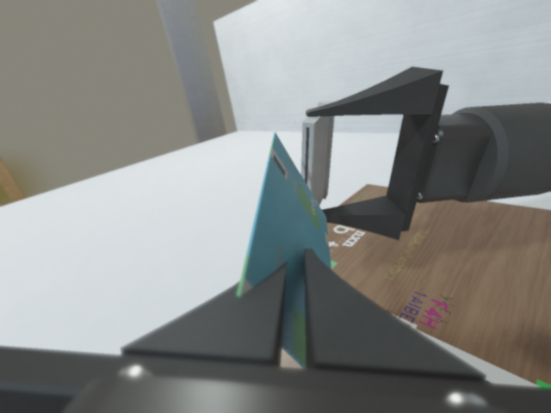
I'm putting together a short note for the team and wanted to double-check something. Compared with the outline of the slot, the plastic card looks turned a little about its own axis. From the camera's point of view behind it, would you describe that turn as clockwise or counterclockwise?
Counterclockwise
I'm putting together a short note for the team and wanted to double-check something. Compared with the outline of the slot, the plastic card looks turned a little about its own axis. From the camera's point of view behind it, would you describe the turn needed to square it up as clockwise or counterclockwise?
Clockwise
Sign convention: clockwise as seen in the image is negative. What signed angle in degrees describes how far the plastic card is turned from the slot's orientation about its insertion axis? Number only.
28
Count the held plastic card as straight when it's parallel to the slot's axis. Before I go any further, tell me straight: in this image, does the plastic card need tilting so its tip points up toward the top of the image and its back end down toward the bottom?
No
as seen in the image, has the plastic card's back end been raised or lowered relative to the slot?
it's been lowered.
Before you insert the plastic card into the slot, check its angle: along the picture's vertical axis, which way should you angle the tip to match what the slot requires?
Down
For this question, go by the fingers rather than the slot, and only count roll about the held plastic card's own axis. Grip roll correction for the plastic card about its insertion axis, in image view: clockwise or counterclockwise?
clockwise
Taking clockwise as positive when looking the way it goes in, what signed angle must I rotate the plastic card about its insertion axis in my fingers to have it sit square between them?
29°
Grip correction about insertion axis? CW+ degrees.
+29°
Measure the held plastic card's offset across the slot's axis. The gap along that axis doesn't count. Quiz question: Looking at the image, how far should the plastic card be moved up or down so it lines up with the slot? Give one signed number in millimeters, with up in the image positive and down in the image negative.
-5 mm
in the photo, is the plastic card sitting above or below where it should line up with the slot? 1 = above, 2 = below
1
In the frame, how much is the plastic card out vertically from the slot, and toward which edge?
5 mm, toward the top edge
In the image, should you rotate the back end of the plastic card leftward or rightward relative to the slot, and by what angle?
Leftward, 16°
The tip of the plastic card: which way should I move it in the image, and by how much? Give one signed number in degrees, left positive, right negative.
-16°
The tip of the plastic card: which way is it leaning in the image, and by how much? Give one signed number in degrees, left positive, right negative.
16°
